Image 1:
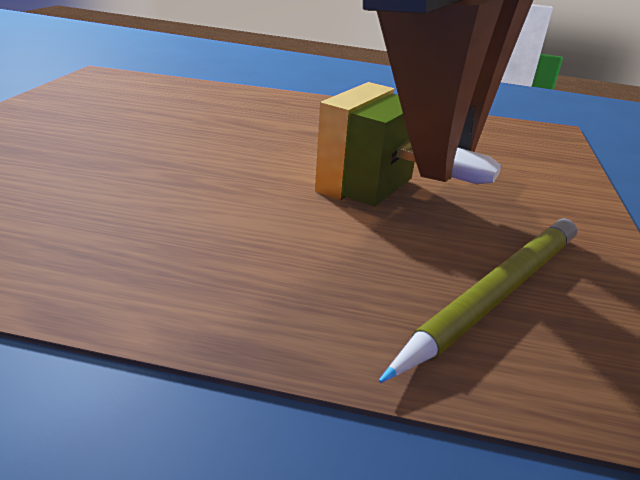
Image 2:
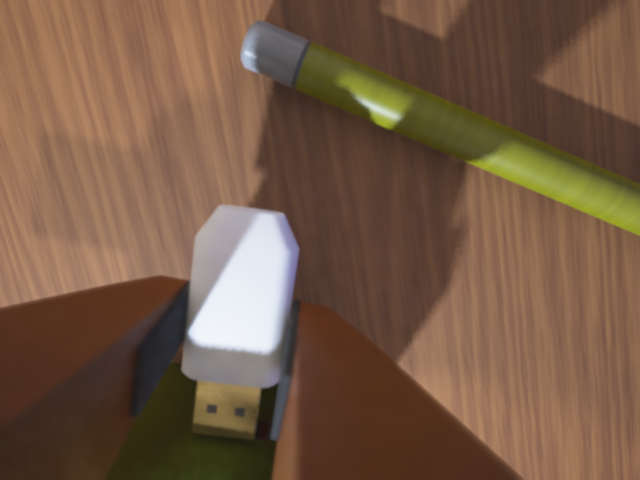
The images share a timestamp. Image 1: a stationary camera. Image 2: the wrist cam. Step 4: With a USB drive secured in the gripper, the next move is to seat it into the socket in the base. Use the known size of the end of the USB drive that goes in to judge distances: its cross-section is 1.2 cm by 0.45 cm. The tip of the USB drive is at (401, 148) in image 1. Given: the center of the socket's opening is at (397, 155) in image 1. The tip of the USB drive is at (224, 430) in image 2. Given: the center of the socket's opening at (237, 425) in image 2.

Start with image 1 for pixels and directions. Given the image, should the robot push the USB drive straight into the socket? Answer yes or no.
No. Tilt the USB drive's rear end 3.0° toward the camera, pivoting on its tip. Roll it 2.1° clockwise, as seen from its rear end. Shift the USB drive 3 mm down in the image and 1 mm toward the camera. Then guide it straight in.
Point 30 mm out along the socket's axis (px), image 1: (459, 173)
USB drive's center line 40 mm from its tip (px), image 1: (487, 171)
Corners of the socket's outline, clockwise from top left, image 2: (209, 412), (269, 423), (266, 439), (202, 427)
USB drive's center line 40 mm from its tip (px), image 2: (249, 232)
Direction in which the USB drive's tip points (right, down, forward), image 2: [-0.15, 0.97, 0.17]
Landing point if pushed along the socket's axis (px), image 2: (224, 432)
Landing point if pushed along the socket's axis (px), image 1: (400, 147)
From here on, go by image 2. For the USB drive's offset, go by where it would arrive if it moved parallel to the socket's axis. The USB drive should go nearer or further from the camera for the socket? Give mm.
Further, 3 mm.
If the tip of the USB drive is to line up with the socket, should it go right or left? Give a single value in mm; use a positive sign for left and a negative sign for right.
-2
